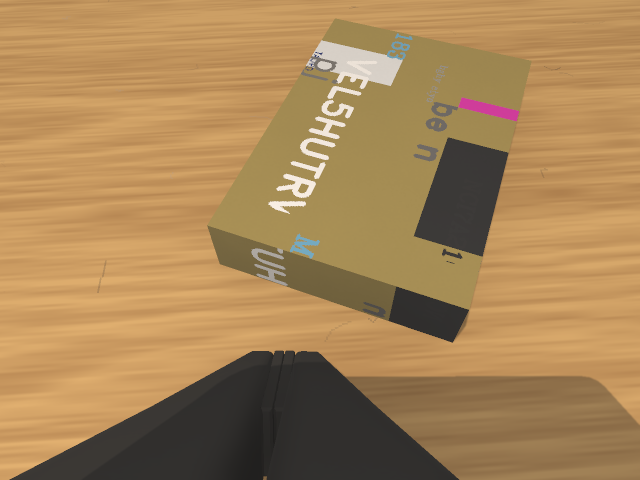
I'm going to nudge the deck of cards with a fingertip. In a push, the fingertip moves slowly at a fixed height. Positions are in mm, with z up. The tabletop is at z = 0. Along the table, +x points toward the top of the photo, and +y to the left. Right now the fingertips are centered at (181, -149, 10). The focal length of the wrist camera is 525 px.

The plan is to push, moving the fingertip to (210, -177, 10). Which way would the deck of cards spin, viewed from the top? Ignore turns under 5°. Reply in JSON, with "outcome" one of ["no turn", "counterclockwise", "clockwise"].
{"outcome": "counterclockwise"}
